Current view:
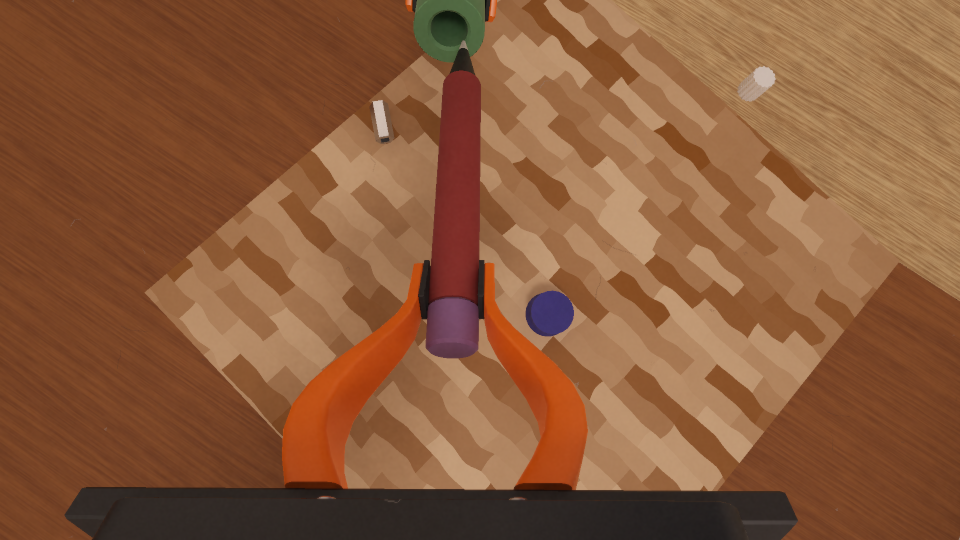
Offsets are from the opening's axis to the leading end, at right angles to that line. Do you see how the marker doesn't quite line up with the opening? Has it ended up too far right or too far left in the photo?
It's ended up too far right.

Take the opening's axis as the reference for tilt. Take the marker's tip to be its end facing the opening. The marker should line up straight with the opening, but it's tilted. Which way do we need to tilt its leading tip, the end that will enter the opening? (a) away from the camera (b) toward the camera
a

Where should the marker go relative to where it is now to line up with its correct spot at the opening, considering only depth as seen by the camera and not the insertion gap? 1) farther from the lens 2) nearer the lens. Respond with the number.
2
